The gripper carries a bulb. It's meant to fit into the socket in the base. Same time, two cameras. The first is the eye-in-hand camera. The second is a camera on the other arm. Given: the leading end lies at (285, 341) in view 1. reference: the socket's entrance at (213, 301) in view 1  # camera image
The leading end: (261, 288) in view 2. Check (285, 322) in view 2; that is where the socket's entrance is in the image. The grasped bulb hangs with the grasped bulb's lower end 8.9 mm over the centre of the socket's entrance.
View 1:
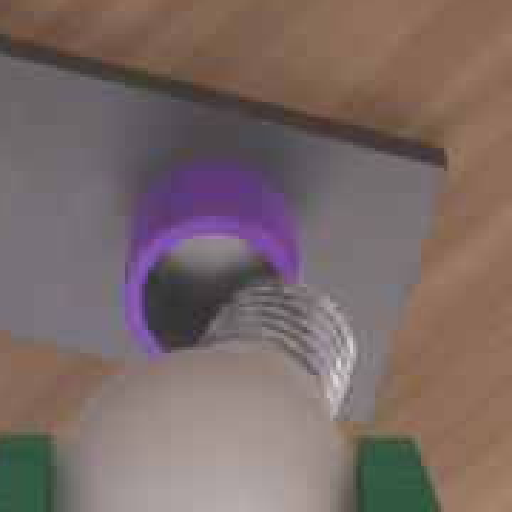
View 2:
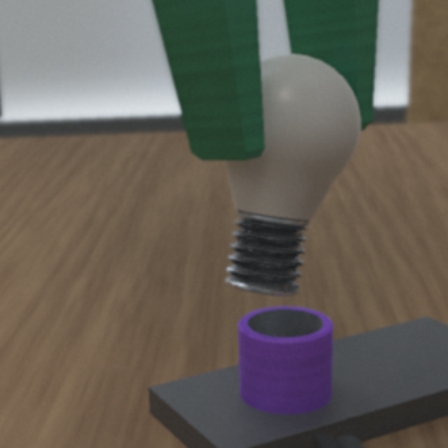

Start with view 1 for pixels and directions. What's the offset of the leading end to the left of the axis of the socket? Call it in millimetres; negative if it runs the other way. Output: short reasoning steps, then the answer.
Leading end at (285, 341), socket at (213, 301)
Gap along the axis ≈ 8.9 mm
Pushed straight in, it lands at (281, 299)
Its miss has a component of 68.9 px to the right
Scale that way ≈ 10.03 px/mm
Offset = 68.9 / 10.03 = 6.9 mm
Answer: -6.9
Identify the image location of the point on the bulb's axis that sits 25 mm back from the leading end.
(219, 477)
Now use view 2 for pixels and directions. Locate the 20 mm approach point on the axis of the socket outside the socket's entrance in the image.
(285, 222)
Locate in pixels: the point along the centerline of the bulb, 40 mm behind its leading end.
(296, 69)
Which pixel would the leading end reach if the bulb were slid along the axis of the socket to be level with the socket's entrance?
(261, 333)
